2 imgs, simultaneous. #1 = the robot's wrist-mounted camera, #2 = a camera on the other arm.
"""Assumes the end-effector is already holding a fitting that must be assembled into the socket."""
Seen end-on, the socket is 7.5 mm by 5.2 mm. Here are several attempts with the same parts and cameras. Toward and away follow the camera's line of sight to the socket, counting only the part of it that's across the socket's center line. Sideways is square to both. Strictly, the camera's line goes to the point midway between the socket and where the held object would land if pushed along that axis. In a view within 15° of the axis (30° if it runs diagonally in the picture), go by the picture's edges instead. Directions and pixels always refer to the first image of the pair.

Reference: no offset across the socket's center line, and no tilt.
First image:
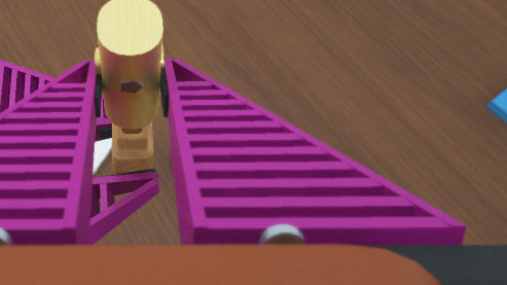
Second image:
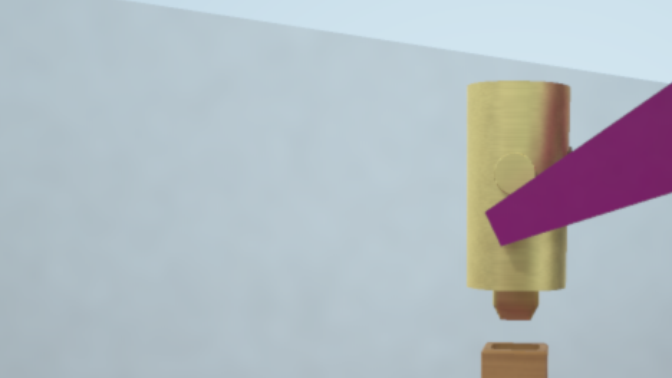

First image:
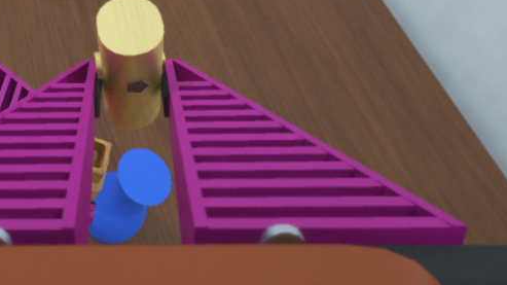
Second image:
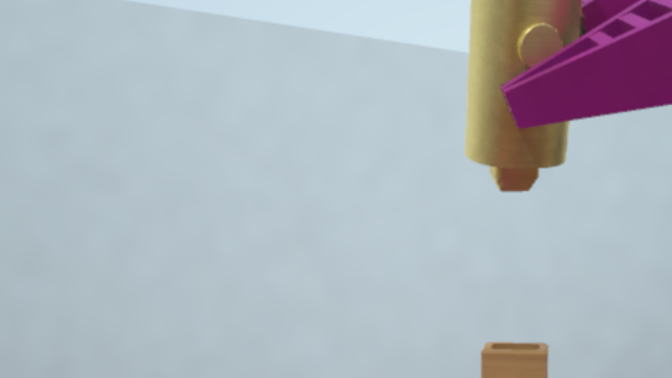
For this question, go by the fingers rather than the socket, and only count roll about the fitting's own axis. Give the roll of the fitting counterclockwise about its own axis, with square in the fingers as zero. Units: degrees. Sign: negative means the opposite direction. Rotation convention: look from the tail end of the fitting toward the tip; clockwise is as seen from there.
9
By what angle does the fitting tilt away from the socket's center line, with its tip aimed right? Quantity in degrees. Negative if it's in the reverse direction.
16
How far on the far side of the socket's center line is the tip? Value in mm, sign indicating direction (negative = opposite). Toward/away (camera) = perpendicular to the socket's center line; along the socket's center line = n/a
1.5
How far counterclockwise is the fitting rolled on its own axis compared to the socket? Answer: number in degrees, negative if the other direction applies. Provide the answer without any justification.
21
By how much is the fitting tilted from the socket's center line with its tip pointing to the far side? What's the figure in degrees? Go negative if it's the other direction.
9
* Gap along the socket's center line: 24.0 mm

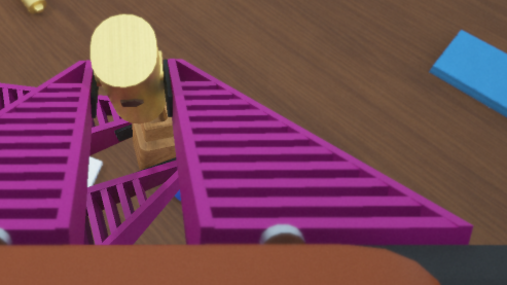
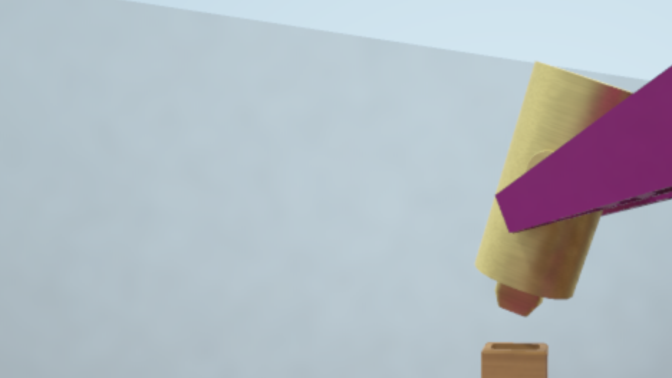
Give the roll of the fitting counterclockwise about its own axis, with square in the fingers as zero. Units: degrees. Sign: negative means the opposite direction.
1
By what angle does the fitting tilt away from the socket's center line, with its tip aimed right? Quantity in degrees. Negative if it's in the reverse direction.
5
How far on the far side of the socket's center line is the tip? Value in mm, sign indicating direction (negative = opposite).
-0.8
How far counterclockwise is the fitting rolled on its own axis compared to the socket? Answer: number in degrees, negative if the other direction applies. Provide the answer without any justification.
-11
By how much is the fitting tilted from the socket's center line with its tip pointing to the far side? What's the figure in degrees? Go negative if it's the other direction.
19
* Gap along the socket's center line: 6.3 mm

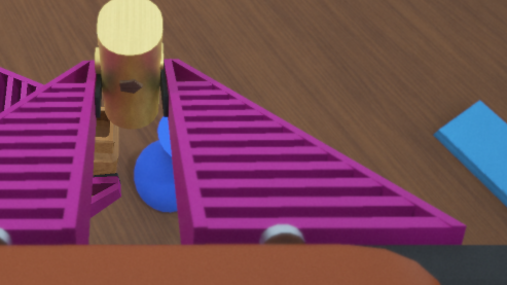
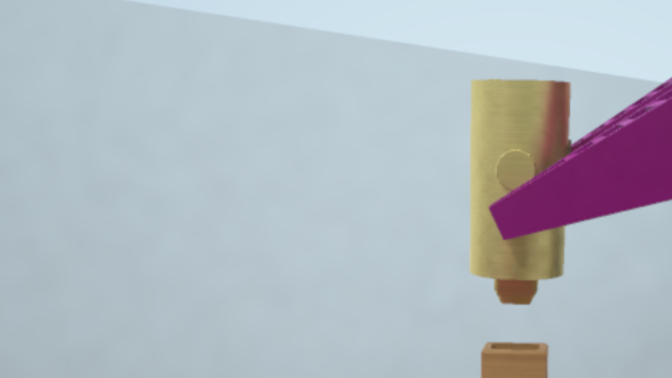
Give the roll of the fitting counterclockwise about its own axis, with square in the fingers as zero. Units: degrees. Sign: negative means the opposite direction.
-2
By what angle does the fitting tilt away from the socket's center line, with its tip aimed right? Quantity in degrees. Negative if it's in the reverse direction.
5
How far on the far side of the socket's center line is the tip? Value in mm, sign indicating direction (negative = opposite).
1.1
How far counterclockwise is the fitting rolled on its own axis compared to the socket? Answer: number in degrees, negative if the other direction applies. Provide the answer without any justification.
-1
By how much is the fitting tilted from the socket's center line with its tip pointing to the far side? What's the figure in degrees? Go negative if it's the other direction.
1
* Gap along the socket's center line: 5.9 mm
